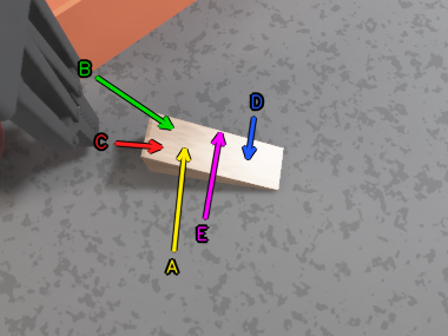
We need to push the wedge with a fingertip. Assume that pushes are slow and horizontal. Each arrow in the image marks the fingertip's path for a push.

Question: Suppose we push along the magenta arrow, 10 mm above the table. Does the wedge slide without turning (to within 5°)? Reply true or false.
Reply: false

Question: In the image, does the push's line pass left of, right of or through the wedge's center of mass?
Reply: Right of it

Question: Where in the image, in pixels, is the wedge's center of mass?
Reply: (199, 152)

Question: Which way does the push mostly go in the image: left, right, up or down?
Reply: up

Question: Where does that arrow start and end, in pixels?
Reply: From (205, 217) to (220, 134)
